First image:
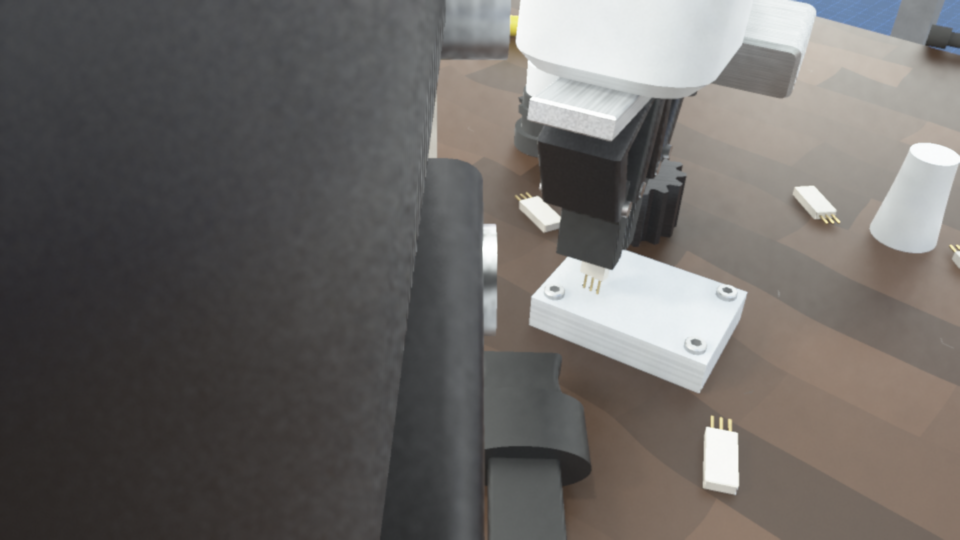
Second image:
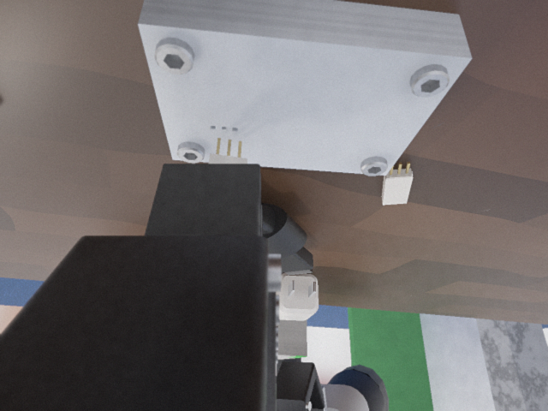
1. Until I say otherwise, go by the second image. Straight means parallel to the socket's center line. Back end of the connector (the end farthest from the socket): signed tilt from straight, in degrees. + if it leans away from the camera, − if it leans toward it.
-7°
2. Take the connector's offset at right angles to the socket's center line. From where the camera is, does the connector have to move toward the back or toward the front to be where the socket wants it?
front
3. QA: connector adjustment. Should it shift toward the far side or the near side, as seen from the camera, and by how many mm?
Near side, 2.9 mm
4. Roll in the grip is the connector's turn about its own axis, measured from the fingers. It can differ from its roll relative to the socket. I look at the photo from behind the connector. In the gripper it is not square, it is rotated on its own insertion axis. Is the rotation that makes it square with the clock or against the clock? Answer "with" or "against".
against
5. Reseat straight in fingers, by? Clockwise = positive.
-12°
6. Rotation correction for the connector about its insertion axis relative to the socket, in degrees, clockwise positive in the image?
-6
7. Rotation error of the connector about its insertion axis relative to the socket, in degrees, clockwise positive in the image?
+6
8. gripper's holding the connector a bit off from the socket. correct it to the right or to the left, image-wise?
to the left
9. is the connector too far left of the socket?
no
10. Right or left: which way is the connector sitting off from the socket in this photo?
right
